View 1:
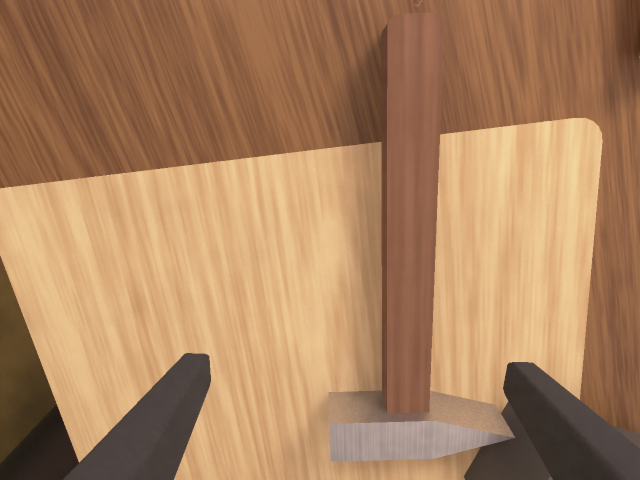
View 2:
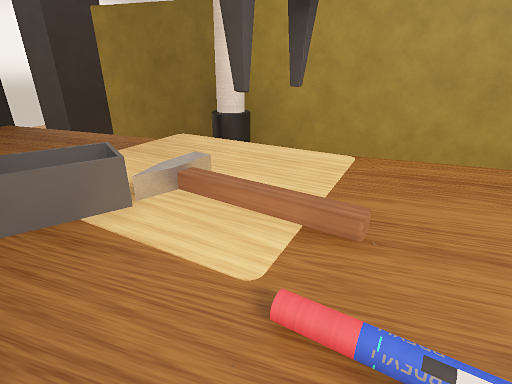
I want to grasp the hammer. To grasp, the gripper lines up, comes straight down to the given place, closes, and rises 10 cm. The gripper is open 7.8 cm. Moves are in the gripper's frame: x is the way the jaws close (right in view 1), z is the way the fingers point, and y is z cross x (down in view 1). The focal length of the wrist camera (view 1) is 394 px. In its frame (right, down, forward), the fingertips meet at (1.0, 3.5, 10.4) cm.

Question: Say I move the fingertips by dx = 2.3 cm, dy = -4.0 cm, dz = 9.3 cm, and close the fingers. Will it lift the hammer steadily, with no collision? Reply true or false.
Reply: false

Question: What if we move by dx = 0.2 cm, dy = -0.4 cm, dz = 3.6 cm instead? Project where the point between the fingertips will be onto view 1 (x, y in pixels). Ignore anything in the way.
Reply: (356, 300)
